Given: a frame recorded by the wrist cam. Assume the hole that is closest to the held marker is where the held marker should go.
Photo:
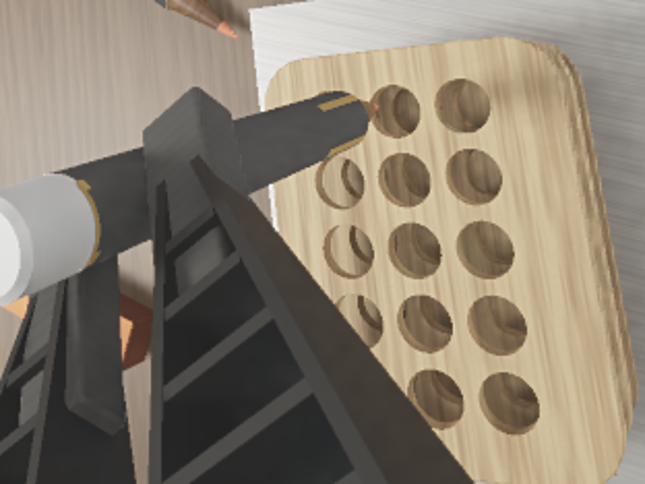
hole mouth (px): (394, 111)
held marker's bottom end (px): (376, 106)
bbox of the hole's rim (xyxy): [368, 84, 421, 138]
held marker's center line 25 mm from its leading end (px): (339, 120)
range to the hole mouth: 25.0 cm
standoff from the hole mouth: 12 mm
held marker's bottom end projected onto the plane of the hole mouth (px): (390, 105)
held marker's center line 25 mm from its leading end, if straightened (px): (340, 109)

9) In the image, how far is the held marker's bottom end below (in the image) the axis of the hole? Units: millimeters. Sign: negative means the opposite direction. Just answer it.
-1

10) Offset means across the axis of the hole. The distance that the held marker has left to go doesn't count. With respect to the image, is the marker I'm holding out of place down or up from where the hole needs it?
up

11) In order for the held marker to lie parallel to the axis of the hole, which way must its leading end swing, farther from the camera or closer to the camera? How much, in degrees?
1° farther

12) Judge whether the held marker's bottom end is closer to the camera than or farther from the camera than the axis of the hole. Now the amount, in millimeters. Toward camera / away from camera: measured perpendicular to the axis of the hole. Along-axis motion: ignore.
1 mm farther

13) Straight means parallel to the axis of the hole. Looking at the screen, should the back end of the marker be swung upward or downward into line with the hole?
upward

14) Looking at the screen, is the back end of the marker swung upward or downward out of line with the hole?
downward
